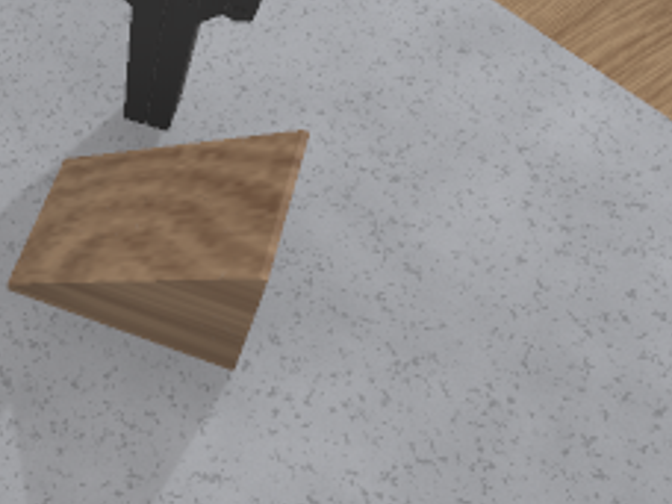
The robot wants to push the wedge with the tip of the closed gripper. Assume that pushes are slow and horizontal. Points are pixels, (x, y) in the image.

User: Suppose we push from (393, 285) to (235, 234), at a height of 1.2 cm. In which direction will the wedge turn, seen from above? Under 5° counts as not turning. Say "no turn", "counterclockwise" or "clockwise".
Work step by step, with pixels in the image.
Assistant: In the image, it goes mostly left.
The center of mass is at (182, 240). Projected to the push's height, it's at (180, 249).
The push's line passes above the center of mass.
Pushing left, above the center of mass, turns it counterclockwise.
Answer: counterclockwise
